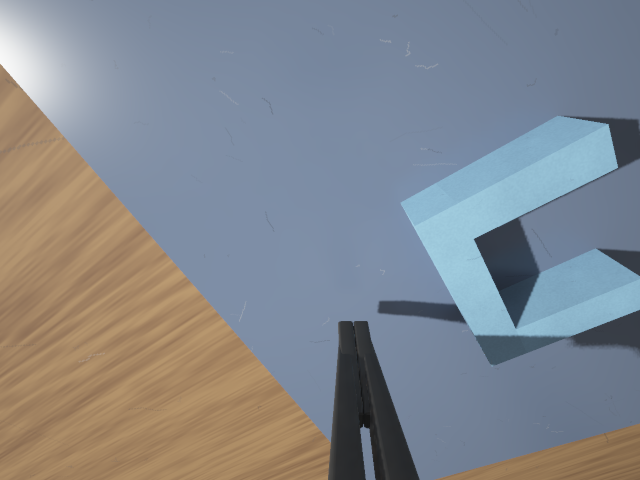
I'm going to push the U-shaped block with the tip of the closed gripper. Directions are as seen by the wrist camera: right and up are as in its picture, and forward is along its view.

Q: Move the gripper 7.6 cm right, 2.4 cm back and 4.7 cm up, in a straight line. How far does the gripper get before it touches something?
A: About 3.3 cm

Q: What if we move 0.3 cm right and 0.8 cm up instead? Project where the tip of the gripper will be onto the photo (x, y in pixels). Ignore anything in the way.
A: (361, 306)
